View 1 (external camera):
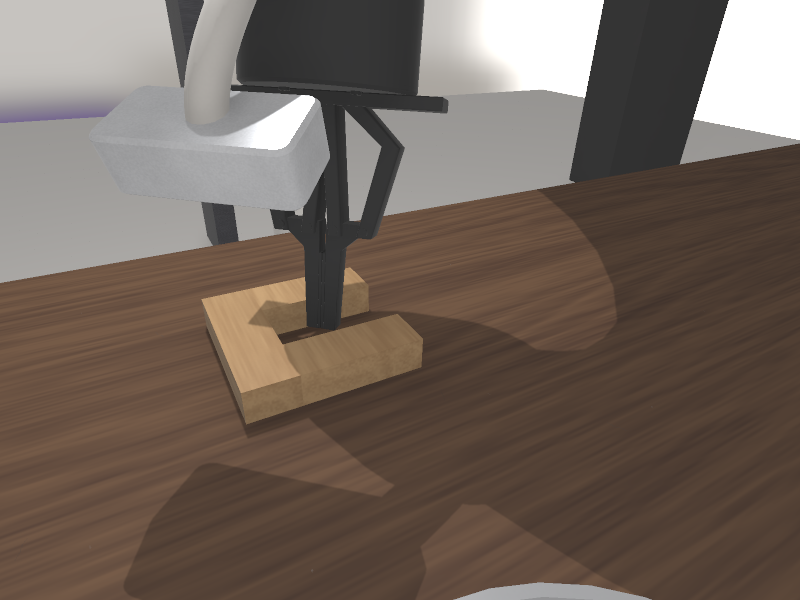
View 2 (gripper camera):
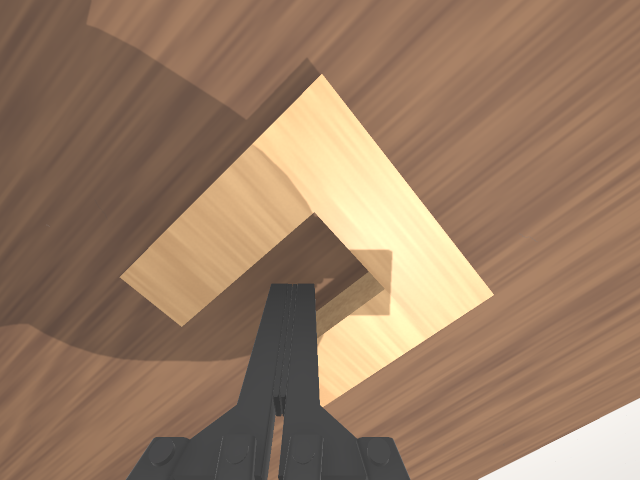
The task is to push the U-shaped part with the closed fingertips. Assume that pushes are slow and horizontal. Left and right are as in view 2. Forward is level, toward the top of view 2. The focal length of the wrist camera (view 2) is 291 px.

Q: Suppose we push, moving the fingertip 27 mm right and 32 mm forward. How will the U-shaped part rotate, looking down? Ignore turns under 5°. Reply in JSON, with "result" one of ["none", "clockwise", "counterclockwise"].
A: {"result": "none"}

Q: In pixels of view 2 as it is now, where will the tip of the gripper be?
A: [369, 210]

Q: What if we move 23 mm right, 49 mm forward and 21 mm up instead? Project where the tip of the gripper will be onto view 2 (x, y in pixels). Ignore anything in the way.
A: [372, 164]

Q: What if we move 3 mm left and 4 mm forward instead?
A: [285, 284]

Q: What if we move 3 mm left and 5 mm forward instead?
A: [284, 281]
